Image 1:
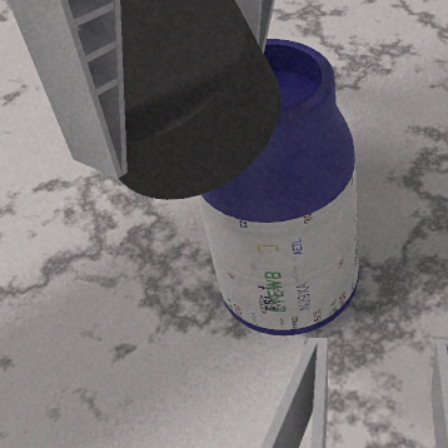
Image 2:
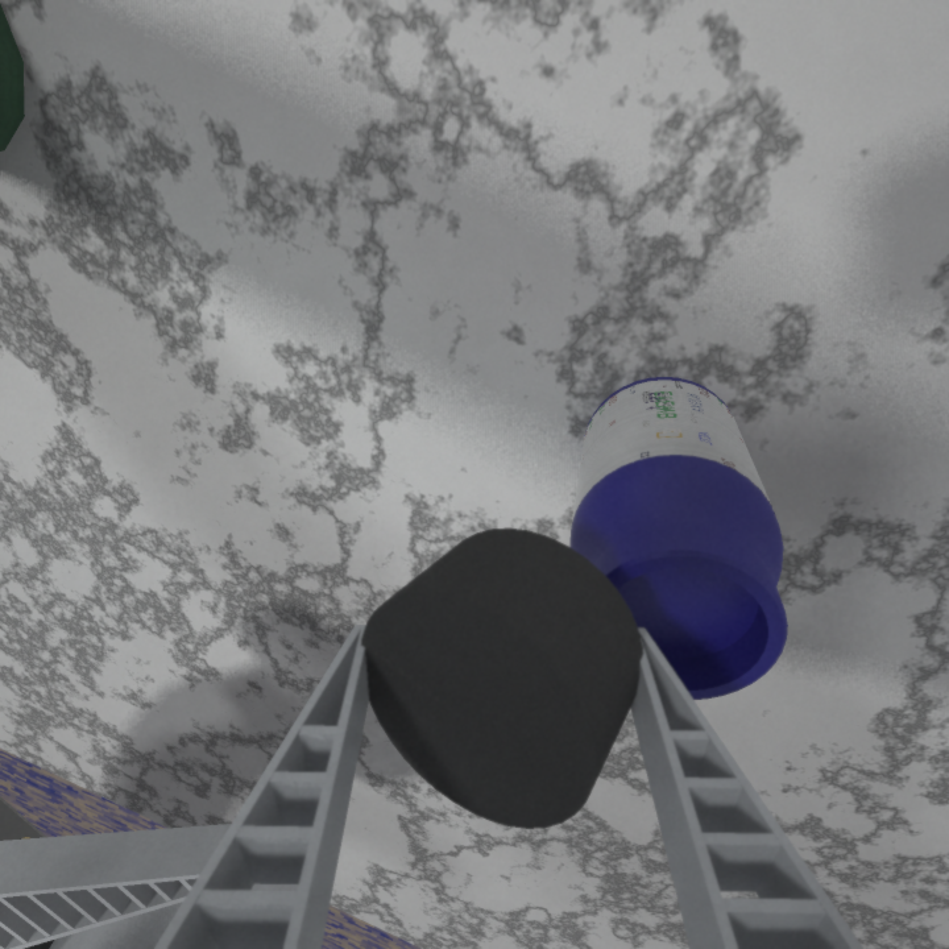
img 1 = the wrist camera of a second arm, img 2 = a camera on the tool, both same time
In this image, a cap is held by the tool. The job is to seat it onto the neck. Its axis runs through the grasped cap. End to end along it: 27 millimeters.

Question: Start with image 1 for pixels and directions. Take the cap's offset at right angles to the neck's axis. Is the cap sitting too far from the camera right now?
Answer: No

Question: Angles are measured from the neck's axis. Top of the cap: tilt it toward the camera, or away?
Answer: Away

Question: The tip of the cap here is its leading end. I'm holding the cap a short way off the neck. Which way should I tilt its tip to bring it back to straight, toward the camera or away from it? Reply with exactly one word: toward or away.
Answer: toward

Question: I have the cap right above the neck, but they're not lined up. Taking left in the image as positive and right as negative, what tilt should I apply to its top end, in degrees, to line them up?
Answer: -15°

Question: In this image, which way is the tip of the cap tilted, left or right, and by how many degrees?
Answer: Right, 15 degrees

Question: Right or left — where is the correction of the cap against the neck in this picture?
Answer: Right

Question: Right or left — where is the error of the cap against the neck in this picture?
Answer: Left
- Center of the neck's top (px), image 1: (263, 78)
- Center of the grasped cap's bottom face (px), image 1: (192, 117)
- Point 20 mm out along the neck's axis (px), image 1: (256, 23)
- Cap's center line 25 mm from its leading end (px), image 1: (150, 61)
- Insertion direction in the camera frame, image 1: [0.03, 0.73, 0.68]
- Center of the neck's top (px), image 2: (681, 632)
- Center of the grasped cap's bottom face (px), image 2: (530, 632)
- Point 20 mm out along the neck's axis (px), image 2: (689, 703)
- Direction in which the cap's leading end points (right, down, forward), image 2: [0.51, -0.33, 0.79]
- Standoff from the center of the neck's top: 9 mm
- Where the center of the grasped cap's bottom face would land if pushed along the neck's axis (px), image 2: (535, 605)
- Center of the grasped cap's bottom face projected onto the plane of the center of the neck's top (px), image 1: (198, 142)
